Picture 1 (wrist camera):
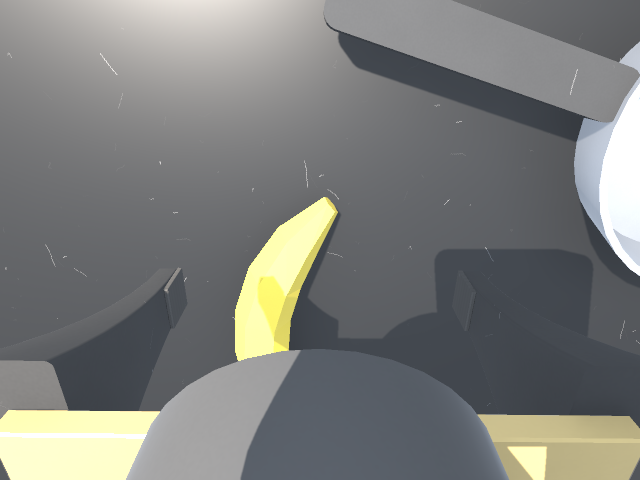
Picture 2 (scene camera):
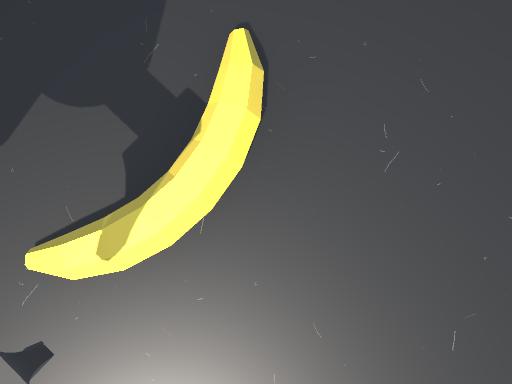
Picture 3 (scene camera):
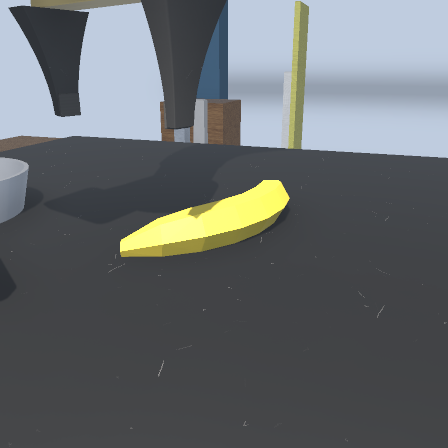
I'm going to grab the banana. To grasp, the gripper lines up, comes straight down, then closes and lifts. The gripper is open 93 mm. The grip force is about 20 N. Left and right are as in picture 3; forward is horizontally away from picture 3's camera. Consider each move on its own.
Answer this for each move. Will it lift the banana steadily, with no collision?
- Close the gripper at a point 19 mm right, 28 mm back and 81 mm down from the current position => No
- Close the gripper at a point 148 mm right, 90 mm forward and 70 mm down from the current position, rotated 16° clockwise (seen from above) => No
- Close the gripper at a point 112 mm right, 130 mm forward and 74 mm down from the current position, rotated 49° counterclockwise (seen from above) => No
